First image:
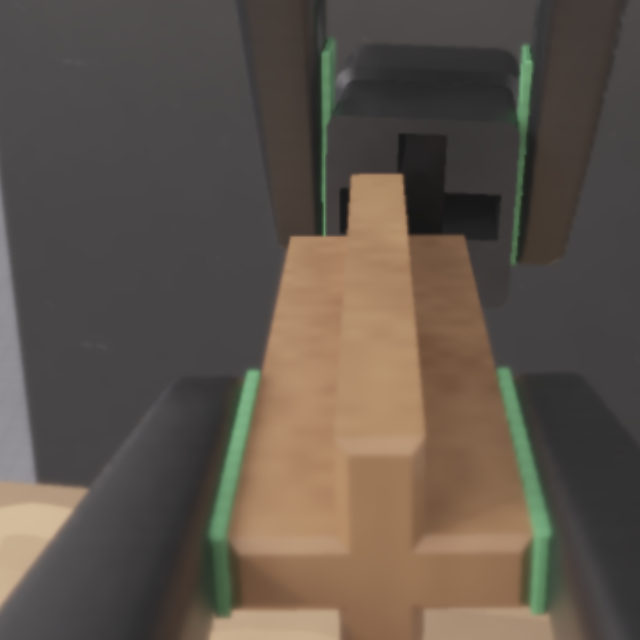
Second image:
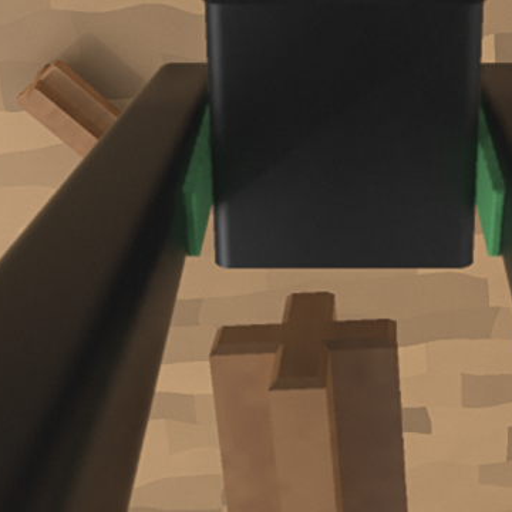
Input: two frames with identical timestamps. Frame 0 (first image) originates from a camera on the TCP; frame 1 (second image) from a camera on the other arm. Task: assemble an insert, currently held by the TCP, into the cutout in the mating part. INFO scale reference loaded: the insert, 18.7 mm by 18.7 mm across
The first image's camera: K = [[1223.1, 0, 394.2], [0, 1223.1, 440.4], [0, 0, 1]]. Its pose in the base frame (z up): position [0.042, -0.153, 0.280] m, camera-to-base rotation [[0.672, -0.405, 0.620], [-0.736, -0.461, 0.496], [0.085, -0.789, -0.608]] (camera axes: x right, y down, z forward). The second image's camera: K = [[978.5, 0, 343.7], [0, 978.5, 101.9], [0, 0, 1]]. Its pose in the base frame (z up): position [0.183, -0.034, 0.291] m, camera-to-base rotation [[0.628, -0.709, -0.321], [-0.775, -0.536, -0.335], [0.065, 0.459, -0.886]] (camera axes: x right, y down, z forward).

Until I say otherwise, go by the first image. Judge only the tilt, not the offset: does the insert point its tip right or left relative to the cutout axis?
left
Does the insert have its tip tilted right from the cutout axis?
no
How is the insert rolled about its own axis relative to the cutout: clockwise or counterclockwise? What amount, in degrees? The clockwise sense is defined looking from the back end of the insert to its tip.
2 degrees counterclockwise
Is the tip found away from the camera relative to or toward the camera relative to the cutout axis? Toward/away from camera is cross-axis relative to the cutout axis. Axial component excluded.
away
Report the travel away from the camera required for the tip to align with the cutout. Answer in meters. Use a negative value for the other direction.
-0.002
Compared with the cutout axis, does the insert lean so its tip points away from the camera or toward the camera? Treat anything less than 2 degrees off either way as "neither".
neither
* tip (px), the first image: (377, 257)
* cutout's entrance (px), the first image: (419, 214)
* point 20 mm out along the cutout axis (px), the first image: (412, 267)
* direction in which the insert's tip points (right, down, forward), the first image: [-0.02, -0.44, 0.90]
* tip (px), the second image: (303, 331)
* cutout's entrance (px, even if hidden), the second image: (344, 217)
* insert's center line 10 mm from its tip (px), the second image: (311, 417)
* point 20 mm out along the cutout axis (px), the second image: (344, 398)
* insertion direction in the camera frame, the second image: [0.00, -0.96, -0.28]
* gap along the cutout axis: 0.013 m
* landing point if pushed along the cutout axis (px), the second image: (302, 211)
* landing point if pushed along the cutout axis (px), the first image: (385, 223)
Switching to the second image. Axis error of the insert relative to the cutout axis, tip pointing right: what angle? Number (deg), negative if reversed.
-4
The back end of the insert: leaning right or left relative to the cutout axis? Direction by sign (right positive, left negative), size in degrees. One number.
4
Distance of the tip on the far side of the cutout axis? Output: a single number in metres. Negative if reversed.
0.001
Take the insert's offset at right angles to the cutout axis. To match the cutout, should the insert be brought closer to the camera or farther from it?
Closer
